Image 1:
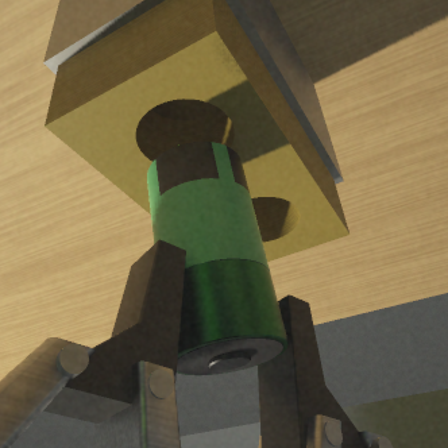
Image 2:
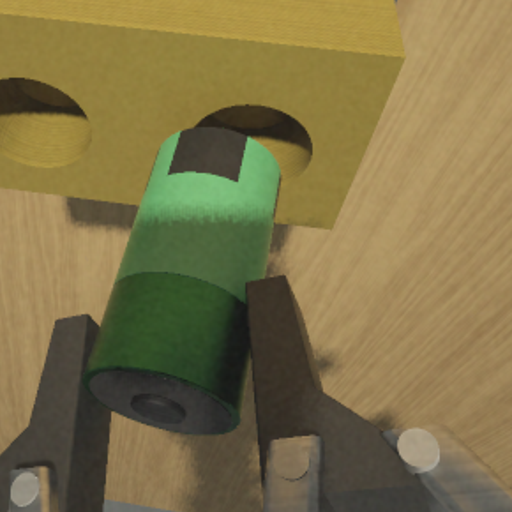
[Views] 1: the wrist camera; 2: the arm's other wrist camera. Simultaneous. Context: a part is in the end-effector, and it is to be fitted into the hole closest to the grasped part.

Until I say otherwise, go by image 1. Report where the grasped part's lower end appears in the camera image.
(194,172)
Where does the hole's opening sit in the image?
(185,137)
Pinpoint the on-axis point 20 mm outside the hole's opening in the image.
(187,194)
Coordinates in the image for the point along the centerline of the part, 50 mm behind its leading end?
(228,358)
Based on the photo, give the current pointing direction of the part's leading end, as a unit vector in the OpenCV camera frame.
[-0.15, -0.81, 0.57]
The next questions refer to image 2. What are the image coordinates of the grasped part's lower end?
(217,170)
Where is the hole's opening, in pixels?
(248,151)
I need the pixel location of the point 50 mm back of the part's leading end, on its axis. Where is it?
(159,405)
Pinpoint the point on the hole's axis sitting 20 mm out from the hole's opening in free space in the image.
(244,225)
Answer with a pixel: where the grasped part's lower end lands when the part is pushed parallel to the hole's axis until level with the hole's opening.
(220,144)
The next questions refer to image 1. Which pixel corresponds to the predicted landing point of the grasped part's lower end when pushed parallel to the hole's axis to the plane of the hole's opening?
(193,152)
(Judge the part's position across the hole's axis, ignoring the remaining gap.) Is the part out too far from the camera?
Yes
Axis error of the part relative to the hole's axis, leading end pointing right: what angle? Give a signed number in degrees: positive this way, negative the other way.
-6
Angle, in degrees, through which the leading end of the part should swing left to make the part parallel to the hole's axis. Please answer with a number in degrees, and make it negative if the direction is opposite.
-6
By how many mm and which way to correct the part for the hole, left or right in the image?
2.1 mm left
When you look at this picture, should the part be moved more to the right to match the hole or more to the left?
left
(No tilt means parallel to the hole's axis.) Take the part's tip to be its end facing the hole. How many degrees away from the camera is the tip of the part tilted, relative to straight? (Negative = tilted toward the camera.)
-4°
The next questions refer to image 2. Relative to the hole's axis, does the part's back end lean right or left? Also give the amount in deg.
left, 7 degrees
